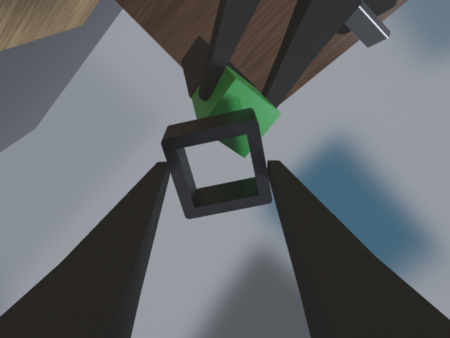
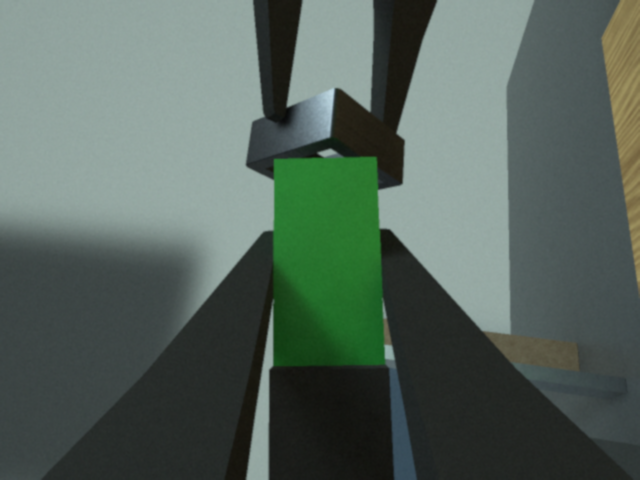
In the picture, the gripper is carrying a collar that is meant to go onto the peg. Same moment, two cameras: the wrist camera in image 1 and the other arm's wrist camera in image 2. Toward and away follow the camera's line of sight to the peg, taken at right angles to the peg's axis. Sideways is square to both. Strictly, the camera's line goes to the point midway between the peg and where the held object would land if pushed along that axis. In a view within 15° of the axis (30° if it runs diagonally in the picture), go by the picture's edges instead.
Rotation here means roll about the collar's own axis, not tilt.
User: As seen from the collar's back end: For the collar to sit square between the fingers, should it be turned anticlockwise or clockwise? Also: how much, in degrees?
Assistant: 12° clockwise
